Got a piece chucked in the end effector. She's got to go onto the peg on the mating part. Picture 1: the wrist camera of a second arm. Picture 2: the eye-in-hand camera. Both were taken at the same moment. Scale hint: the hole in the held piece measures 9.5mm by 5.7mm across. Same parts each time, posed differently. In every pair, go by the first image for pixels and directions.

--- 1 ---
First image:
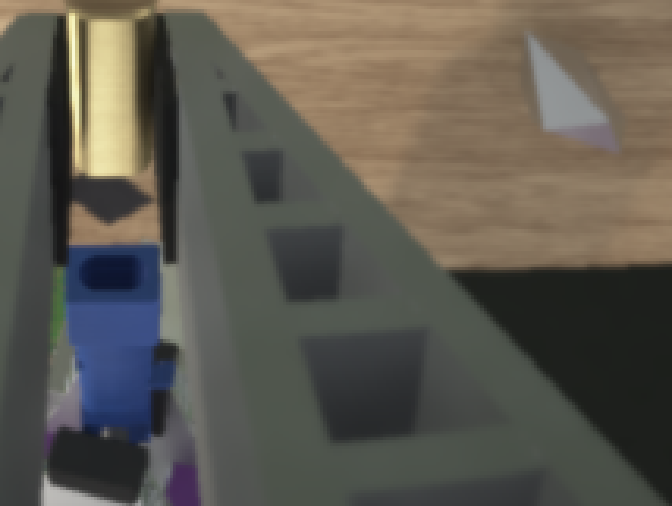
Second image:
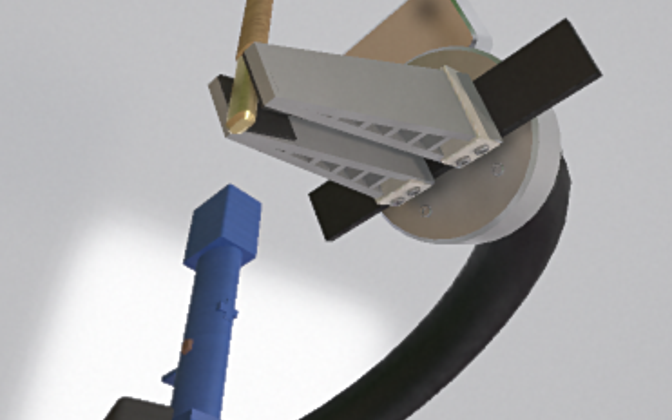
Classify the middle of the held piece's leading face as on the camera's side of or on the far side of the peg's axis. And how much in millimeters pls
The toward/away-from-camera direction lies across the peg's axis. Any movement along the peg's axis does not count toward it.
0.0 mm

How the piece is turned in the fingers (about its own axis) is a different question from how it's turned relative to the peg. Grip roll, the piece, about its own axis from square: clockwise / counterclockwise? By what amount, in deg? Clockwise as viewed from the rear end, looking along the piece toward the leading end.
Clockwise, 16°
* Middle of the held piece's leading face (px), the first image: x=112, y=272
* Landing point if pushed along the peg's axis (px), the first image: x=111, y=164

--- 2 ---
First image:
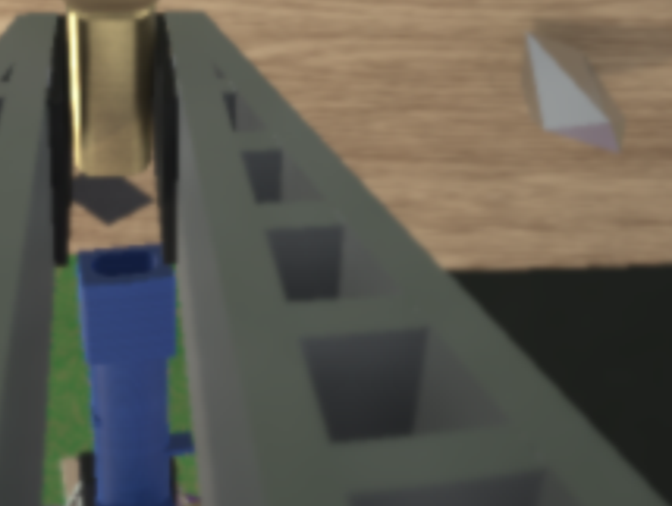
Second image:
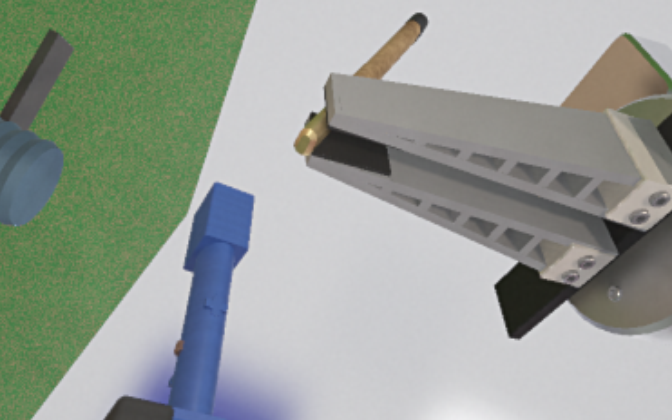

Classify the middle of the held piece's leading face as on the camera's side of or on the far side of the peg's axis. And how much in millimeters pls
Far side, 3.7 mm
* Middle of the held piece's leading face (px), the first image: x=124, y=263
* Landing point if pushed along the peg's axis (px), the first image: x=124, y=138

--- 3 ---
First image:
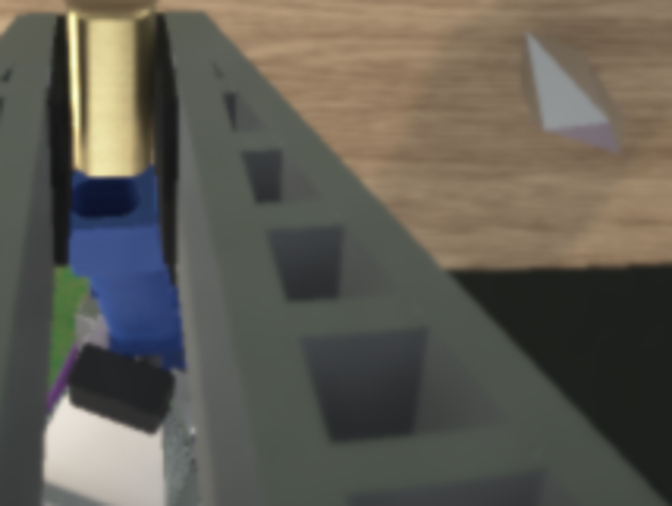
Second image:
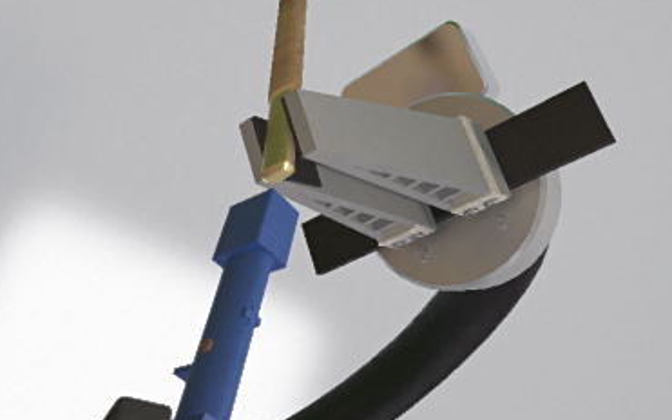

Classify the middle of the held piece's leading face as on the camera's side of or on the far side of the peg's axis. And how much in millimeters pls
Far side, 4.0 mm

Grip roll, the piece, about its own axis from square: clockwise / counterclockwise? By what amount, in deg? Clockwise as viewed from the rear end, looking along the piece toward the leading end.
Clockwise, 23°
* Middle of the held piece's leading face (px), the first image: x=105, y=197
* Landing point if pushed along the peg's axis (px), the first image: x=103, y=136

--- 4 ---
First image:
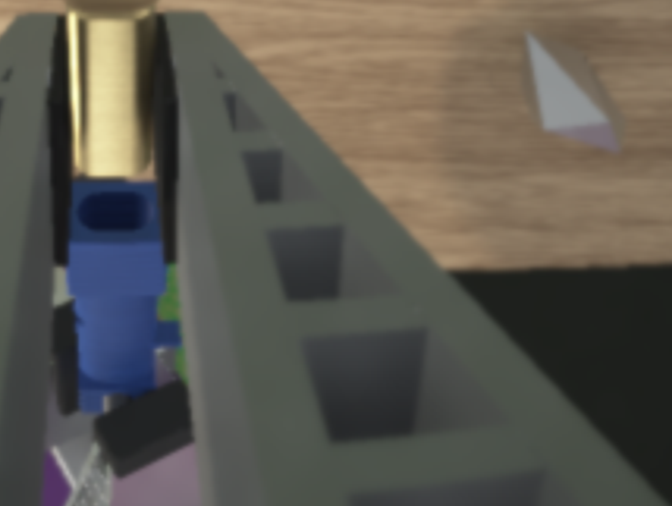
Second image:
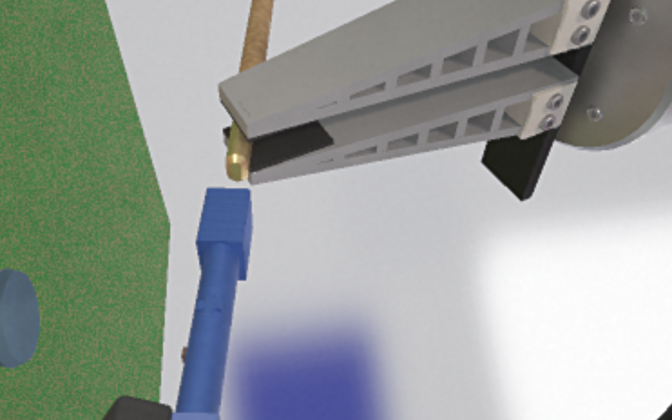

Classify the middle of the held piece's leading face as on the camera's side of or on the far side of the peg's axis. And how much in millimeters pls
0.0 mm

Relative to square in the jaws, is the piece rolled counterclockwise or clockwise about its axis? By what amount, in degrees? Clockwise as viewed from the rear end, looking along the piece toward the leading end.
Counterclockwise, 27°
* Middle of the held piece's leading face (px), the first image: x=115, y=211
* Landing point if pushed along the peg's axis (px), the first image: x=115, y=164

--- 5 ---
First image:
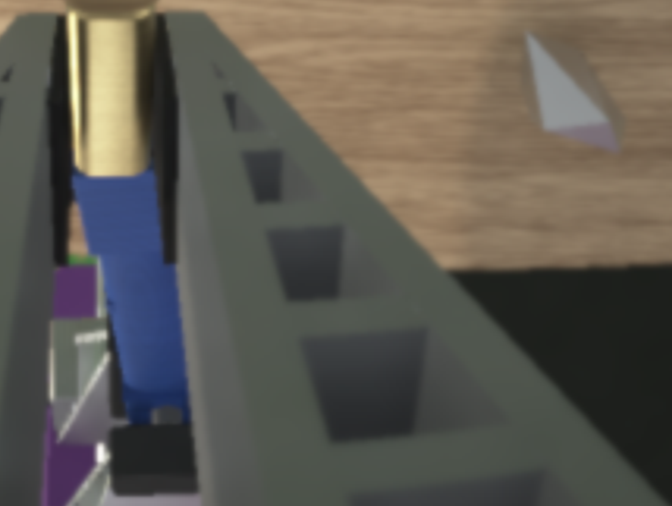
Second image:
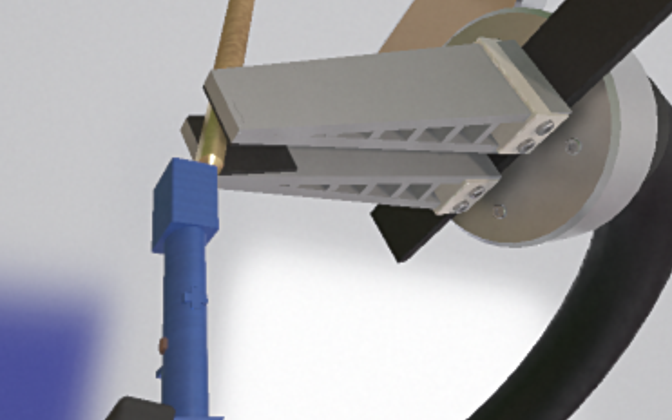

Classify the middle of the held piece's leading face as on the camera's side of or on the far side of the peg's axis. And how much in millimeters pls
Far side, 4.0 mm

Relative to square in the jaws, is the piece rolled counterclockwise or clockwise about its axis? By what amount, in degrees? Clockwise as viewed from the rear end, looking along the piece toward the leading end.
Clockwise, 1°
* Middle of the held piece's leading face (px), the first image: x=125, y=144
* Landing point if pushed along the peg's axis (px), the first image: x=125, y=136
